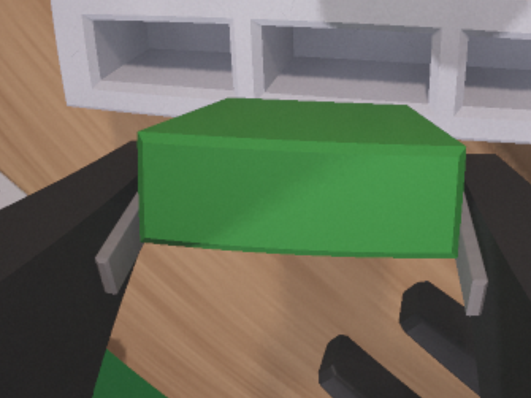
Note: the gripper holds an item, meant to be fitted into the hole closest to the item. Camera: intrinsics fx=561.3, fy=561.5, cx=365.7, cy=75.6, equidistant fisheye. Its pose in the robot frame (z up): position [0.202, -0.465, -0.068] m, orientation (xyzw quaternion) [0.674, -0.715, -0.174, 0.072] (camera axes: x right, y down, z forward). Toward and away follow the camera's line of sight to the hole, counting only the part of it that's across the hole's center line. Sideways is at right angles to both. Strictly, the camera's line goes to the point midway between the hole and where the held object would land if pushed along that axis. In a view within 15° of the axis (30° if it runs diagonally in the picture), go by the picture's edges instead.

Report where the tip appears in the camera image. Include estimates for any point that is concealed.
(316, 132)
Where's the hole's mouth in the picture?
(343, 67)
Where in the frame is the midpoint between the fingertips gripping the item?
(309, 162)
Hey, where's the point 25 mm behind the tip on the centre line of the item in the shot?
(310, 154)
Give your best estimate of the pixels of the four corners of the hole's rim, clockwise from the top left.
(258, 27), (432, 36), (428, 107), (262, 95)
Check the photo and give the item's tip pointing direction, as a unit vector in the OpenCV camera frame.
[-0.05, -0.03, 1.00]
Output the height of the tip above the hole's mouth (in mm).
22
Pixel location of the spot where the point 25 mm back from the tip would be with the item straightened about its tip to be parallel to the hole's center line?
(283, 200)
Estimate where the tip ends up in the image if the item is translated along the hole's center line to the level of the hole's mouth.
(336, 91)
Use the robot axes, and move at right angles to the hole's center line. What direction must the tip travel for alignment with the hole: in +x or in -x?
+x
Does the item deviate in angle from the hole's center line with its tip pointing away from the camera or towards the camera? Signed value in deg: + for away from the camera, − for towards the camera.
21
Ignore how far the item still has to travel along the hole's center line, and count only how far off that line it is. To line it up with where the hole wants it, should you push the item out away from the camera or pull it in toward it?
Pull in
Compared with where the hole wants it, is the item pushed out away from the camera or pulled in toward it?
Pushed out
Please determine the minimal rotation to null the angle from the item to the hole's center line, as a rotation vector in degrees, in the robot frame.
[-12, -18, 0]
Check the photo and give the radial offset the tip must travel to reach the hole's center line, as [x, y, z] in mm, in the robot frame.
[5.9, -2.2, 0.0]
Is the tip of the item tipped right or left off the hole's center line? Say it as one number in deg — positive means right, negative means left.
-1
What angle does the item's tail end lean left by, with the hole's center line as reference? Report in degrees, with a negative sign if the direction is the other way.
-1
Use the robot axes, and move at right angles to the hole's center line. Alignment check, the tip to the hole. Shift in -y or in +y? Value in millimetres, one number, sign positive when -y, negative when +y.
2
